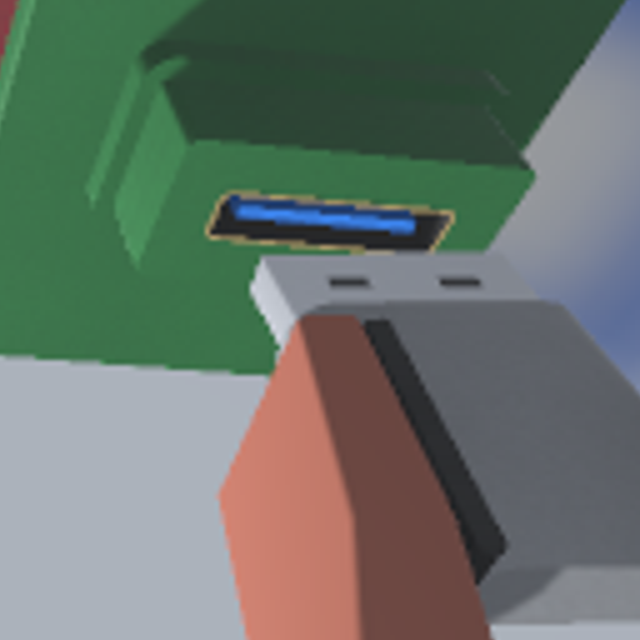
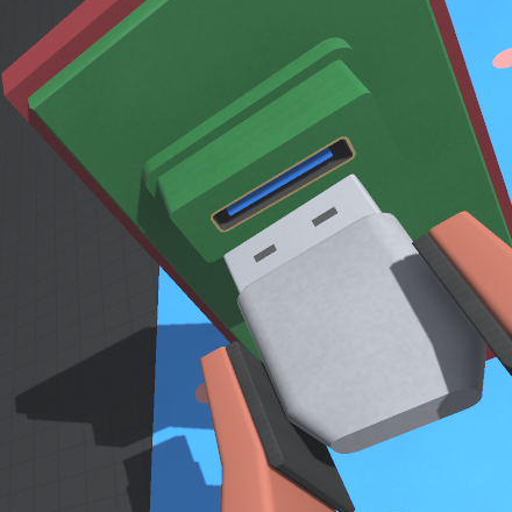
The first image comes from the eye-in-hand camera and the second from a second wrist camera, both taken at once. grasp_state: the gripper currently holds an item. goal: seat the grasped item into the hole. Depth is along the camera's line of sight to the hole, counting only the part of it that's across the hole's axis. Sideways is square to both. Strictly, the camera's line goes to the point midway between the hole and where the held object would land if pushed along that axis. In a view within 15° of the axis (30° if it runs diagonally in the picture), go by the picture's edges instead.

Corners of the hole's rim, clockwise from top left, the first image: (226, 194), (453, 214), (427, 254), (207, 235)
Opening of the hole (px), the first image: (329, 225)

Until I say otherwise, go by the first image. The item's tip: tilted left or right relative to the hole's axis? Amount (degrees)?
Left, 3 degrees
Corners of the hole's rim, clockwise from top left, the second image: (211, 216), (344, 137), (354, 156), (223, 231)
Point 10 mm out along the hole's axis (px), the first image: (365, 291)
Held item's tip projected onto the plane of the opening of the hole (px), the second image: (273, 194)
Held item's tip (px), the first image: (374, 271)
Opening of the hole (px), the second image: (279, 187)
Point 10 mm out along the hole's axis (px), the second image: (301, 224)

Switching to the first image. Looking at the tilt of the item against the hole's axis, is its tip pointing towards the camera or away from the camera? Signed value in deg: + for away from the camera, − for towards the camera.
3

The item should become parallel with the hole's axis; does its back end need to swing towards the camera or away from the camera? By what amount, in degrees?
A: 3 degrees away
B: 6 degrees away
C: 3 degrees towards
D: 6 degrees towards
A
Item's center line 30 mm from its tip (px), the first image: (534, 508)
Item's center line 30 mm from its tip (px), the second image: (372, 370)
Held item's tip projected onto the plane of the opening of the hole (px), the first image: (346, 220)

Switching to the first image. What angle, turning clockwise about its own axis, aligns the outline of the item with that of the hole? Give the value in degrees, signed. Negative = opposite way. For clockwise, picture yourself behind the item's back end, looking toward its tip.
6
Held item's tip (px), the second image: (289, 222)
